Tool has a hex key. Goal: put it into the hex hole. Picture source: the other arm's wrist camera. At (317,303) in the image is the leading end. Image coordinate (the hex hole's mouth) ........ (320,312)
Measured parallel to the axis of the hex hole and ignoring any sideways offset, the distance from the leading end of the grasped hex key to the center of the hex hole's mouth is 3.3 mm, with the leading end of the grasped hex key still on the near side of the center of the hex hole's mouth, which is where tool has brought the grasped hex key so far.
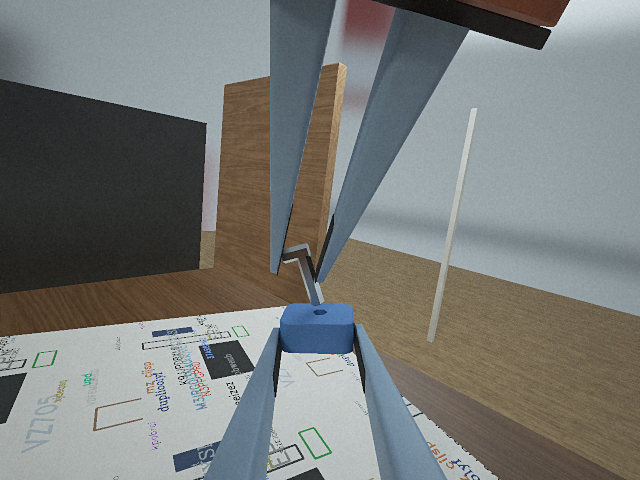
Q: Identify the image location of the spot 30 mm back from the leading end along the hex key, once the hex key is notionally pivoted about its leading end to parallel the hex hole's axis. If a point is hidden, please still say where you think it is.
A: (316,251)

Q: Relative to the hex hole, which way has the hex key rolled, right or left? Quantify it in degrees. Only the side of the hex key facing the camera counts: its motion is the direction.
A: Unclear from this view: somewhere between 8° left and 25° right. I'd look again from closer, or from another side.

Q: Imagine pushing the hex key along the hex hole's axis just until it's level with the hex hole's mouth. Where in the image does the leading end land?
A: (318,309)

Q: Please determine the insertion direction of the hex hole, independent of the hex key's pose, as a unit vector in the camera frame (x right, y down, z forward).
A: [0.02, 0.98, 0.19]

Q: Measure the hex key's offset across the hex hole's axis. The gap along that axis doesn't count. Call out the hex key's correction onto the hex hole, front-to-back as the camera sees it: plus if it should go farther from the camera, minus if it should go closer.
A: -4.2 mm

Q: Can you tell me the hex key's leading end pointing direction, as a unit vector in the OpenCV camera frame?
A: [0.29, 0.95, 0.15]
